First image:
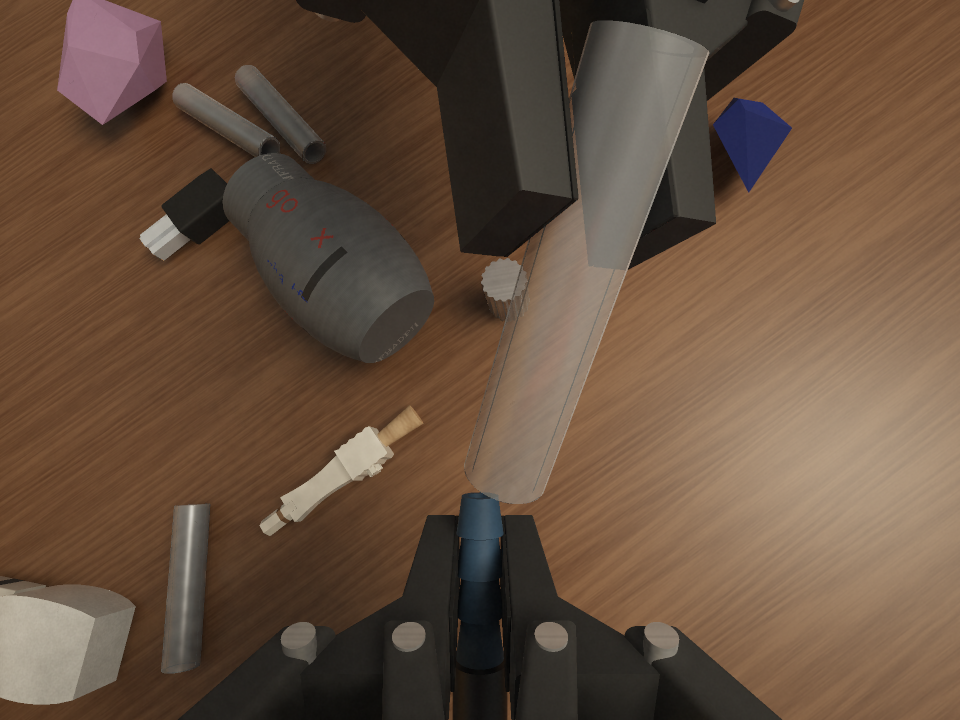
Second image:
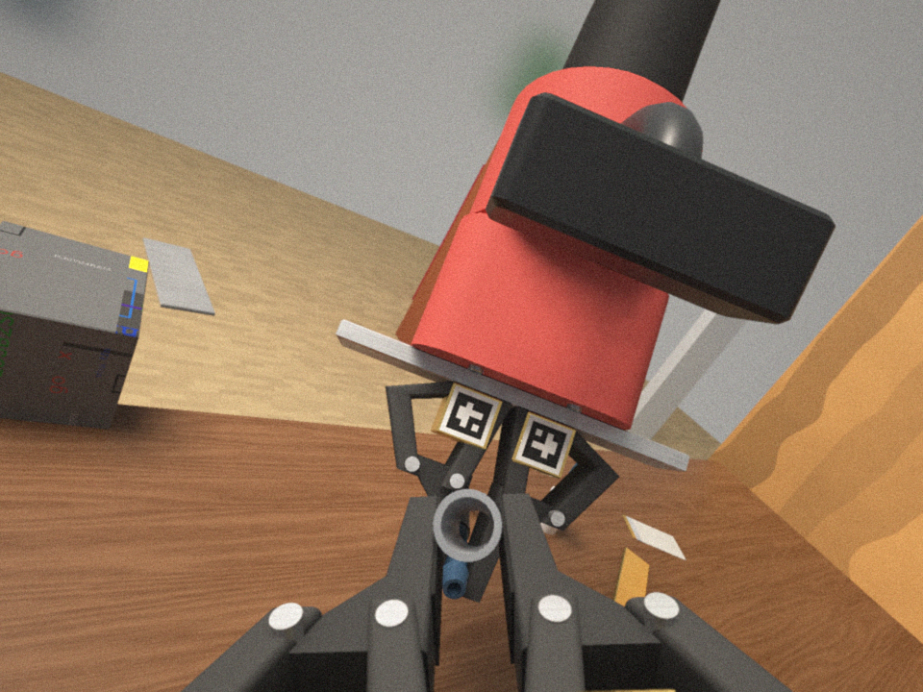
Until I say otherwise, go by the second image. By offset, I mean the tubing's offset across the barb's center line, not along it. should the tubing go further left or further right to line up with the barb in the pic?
further left
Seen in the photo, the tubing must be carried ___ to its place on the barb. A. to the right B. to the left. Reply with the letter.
B
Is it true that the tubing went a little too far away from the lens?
No
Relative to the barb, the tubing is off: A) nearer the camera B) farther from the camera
A
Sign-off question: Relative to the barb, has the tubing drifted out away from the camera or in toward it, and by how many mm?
In toward the camera, 24 mm
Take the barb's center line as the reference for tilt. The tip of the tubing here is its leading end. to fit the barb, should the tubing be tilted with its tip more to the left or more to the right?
left
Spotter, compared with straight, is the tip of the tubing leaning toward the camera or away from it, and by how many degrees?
Away from the camera, 32°
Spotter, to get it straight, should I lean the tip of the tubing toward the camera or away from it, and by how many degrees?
Toward the camera, 32°
